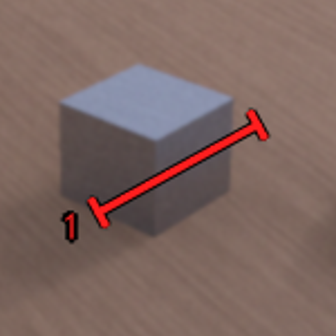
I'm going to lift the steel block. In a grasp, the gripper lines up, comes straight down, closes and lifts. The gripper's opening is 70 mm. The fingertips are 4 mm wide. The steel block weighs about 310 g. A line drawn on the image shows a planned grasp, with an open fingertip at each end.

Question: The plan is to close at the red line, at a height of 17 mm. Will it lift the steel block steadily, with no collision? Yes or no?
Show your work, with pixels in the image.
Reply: Open fingertips: [98, 212] and [257, 125]
Way in: clear.
The fingers overlap it by 14 mm from their tips.
Width at the pads: 34 mm
Once gripped, the pads press on it head-on.
Weight: about 310 g
Center of mass: [146, 147], 18 mm horizontally from the middle of where it's gripped
The pads can hold that.
Answer: Yes
